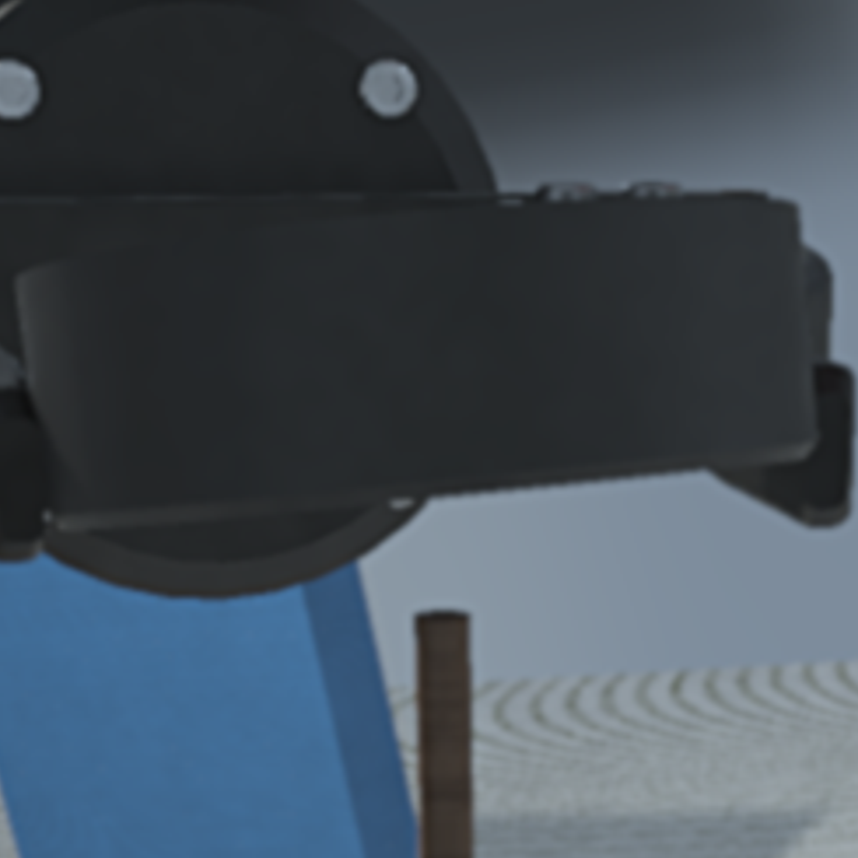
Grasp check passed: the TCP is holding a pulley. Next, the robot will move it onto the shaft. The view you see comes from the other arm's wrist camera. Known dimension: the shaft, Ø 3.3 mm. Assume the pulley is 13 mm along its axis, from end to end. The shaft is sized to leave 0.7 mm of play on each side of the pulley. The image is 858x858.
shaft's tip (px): (442, 615)
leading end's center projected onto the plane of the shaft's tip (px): (439, 642)

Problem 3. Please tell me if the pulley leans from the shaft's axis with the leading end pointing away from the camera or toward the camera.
toward

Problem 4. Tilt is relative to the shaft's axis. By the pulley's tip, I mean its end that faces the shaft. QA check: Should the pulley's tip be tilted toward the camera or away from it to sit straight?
The tip should be tilted 8° away from the camera.
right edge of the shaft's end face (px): (471, 614)

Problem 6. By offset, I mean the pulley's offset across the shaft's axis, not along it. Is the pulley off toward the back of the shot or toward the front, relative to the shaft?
Toward the front
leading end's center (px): (436, 493)
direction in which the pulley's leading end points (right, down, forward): [0.09, 0.97, 0.21]
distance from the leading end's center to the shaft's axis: 7 mm
